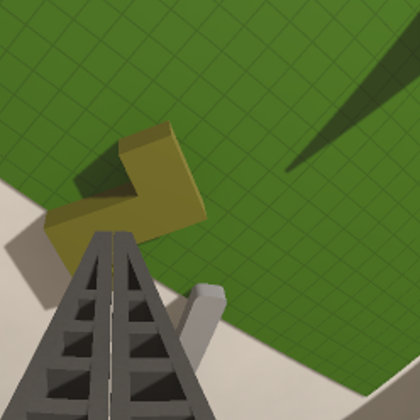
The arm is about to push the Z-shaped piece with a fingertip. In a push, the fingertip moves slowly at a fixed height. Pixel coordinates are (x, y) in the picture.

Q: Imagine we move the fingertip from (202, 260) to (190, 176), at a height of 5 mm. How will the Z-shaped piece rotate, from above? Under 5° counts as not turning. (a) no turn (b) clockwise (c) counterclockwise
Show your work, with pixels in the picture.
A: In the picture, it goes mostly up.
The center of mass is at (124, 215).
The push's line passes right of the center of mass.
Pushing up, right of the center of mass, turns it counterclockwise.
Answer: c
